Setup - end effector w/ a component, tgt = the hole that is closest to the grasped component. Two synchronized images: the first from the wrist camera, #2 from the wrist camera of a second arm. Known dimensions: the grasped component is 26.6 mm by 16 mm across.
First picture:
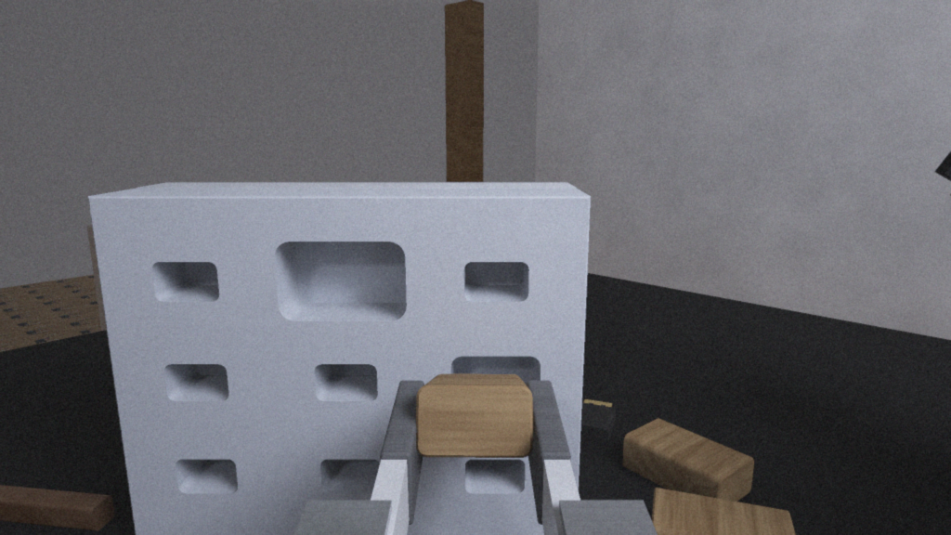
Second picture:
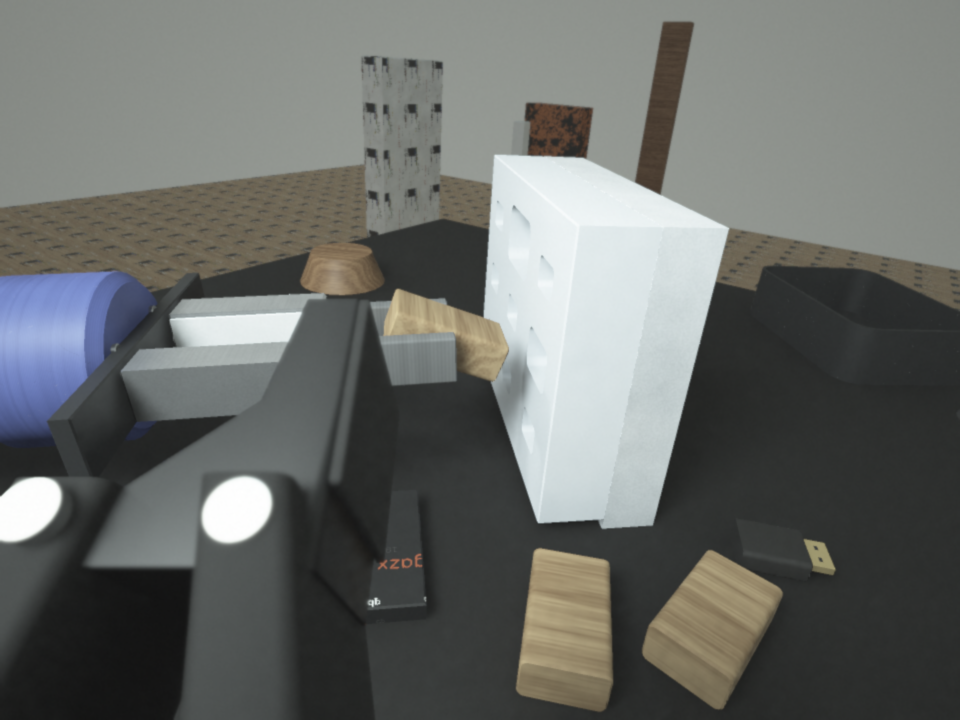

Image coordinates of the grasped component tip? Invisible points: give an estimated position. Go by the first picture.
(477, 401)
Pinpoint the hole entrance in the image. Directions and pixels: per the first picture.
(495, 382)
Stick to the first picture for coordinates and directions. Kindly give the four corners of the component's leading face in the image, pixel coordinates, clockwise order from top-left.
(435, 375), (519, 376), (519, 426), (435, 426)
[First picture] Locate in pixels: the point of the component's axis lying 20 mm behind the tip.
(476, 408)
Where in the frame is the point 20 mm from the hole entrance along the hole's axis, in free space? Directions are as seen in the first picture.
(497, 410)
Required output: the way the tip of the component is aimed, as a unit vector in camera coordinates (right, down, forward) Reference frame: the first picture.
[0.02, 0.11, 0.99]
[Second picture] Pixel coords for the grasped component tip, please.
(497, 351)
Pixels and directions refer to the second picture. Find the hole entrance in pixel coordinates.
(536, 359)
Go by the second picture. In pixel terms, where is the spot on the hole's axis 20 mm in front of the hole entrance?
(486, 360)
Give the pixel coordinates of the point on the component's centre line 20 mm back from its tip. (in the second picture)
(450, 336)
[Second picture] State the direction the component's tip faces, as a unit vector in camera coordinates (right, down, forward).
[0.92, 0.29, 0.28]
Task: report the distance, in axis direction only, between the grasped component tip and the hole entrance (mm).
14.8
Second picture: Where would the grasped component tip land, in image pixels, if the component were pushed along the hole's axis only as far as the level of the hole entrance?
(532, 351)
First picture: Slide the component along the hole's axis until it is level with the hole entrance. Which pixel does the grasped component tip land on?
(477, 381)
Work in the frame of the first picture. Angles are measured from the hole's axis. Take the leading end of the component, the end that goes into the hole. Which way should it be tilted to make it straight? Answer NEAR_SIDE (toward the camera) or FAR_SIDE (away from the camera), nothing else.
NEAR_SIDE
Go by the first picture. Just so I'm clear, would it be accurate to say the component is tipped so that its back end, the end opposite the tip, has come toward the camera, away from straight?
Yes
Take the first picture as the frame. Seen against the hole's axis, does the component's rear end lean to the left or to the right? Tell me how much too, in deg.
0°
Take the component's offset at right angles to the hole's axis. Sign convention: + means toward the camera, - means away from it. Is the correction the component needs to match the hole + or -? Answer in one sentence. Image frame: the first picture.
The correction is -.
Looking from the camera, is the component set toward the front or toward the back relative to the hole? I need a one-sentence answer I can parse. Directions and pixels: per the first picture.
It is set toward the front.
